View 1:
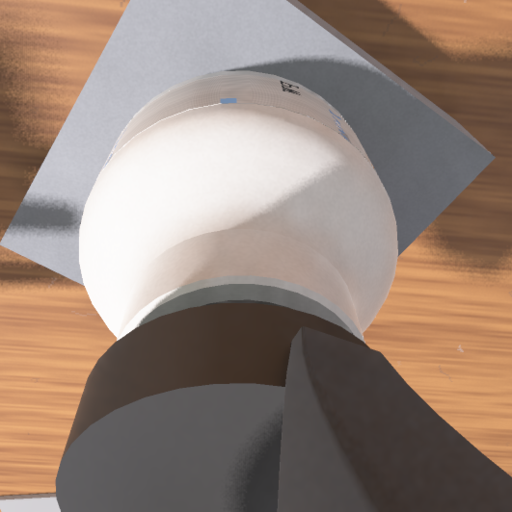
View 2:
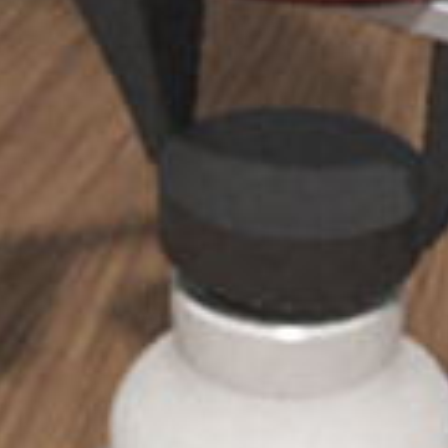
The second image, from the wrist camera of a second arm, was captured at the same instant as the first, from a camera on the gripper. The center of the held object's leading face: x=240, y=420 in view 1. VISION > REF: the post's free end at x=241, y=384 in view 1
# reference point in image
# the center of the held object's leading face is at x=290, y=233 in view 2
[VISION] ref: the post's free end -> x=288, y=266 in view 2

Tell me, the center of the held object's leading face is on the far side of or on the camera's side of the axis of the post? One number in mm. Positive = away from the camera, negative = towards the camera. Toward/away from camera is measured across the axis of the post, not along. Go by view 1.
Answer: 0.4
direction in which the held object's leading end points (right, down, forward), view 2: [-0.11, 0.85, 0.52]
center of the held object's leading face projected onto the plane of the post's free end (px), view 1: x=240, y=385
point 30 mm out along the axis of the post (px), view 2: x=290, y=125

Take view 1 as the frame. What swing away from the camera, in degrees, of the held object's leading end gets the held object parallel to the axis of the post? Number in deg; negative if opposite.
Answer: 2

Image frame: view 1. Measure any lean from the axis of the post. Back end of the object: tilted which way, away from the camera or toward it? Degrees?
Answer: Away from the camera, 2°

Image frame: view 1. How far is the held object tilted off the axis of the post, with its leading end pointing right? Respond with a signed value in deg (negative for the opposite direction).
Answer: 1
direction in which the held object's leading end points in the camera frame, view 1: [0.00, -0.54, 0.84]
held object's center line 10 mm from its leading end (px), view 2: x=293, y=187
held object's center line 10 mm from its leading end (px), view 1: x=239, y=477
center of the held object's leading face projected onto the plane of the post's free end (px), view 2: x=290, y=266

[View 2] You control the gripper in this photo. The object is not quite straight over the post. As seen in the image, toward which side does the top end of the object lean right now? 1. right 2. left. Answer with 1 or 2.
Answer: 1

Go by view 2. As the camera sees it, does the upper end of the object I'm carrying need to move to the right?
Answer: No
